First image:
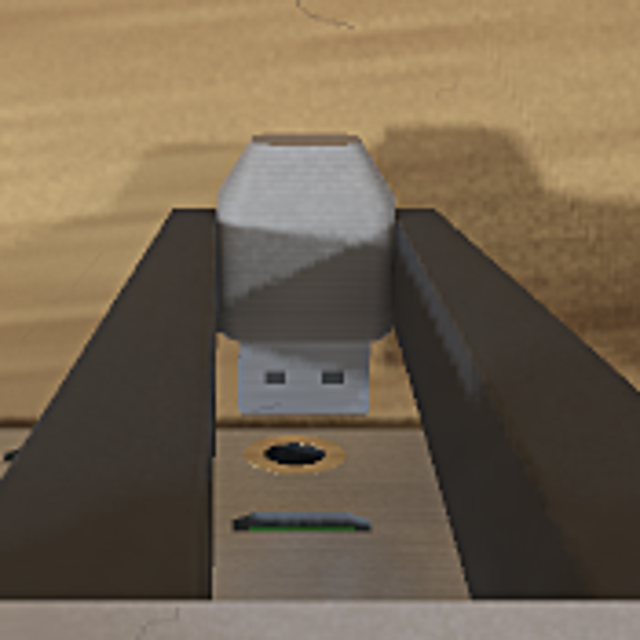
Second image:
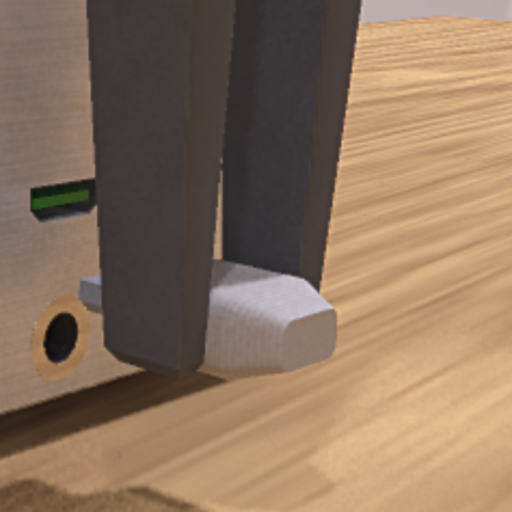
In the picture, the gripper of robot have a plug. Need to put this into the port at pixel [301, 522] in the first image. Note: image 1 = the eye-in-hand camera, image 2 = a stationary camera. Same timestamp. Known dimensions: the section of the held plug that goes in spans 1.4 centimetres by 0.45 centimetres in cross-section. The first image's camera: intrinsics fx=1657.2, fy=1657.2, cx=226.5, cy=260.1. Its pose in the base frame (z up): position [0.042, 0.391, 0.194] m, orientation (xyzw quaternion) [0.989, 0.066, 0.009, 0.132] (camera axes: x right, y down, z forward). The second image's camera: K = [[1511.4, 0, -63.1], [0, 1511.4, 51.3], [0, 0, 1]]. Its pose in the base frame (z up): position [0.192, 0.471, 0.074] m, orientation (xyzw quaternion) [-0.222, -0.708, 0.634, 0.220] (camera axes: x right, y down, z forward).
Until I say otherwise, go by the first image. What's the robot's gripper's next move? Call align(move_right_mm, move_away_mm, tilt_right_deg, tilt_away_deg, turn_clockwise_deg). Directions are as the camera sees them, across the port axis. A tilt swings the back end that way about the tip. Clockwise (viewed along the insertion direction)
align(0.0, -10.1, 0, 0, 0)
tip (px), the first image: (302, 407)
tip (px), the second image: (112, 287)
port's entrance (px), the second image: (66, 200)
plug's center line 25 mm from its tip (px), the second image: (276, 330)
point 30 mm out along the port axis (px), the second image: (254, 240)
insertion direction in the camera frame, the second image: [-0.69, -0.09, 0.71]
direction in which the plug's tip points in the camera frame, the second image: [-0.69, -0.09, 0.71]
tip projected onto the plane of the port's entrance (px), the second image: (61, 274)
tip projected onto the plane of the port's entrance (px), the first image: (301, 484)

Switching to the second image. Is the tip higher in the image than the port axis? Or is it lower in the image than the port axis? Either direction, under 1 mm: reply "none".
lower

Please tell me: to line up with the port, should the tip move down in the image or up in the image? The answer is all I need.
up
